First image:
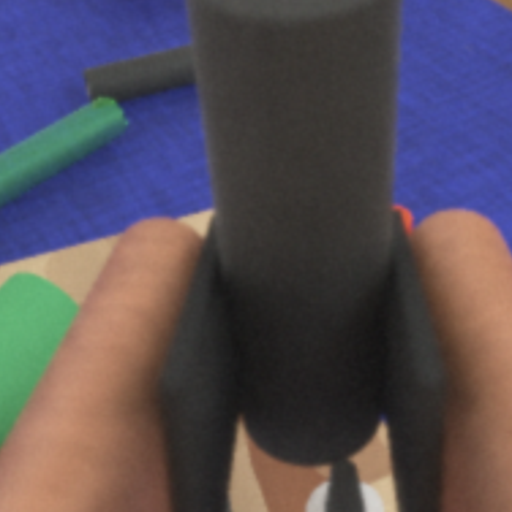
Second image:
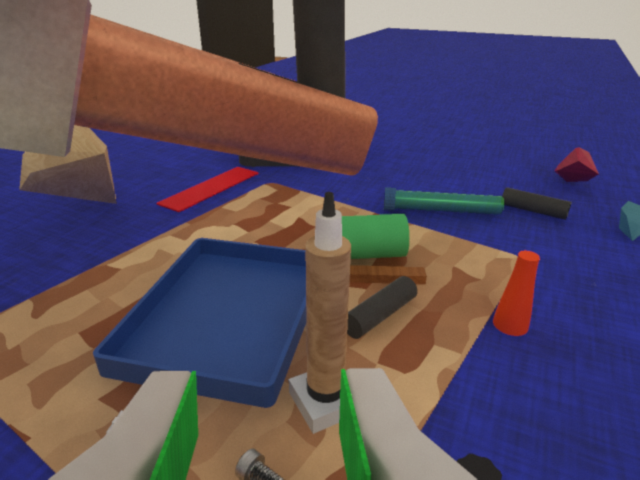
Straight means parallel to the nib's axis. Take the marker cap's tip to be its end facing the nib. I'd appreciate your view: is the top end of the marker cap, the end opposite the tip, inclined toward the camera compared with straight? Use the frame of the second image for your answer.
Yes
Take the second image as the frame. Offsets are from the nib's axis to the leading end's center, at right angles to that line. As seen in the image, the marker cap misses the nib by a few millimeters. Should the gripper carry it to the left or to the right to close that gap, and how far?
To the right, 2.1 mm
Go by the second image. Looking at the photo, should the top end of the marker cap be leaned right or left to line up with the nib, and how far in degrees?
Right, 2°
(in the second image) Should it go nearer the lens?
Yes
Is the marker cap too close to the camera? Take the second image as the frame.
No.
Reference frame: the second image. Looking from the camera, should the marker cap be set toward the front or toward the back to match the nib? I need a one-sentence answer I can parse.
It should be set toward the front.
